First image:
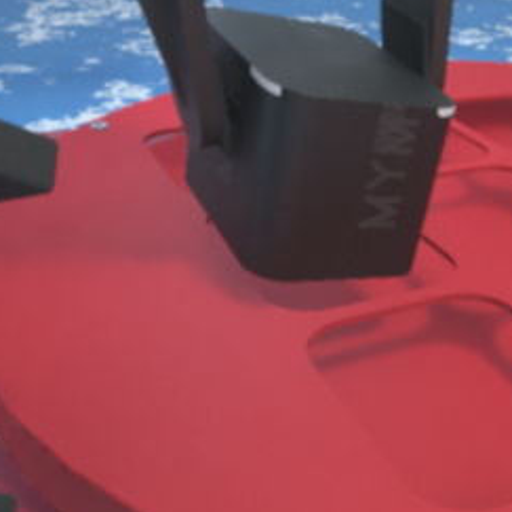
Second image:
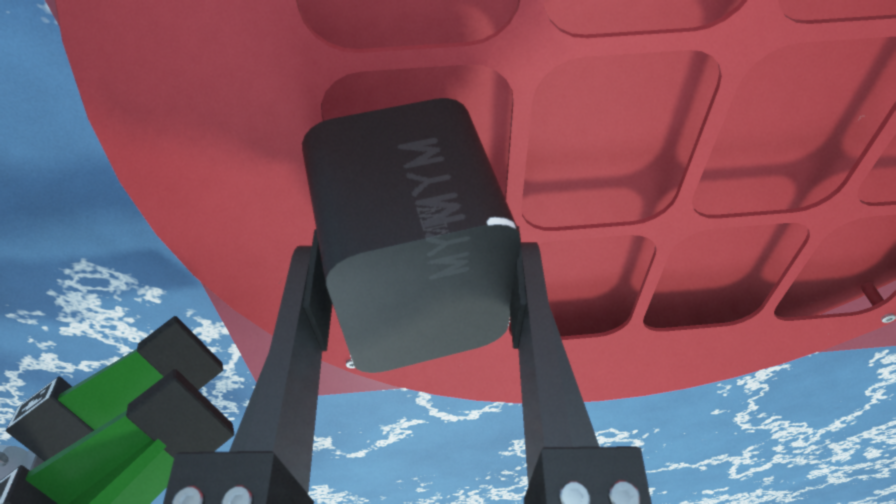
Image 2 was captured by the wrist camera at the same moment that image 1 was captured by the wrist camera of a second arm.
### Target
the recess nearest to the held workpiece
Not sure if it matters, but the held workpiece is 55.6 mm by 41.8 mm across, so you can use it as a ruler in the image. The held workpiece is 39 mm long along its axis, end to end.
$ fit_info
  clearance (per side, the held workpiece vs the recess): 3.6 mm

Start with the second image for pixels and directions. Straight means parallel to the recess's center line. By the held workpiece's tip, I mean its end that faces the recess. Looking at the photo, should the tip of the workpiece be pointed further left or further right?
It should be pointed further right.

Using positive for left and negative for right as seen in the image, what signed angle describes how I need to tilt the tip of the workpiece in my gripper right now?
-10.3°

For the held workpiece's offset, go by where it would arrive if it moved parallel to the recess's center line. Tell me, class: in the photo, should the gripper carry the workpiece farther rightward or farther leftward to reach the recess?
It should carry it farther rightward.

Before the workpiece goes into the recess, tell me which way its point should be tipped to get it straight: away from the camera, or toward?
Away

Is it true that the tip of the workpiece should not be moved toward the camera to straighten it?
Yes
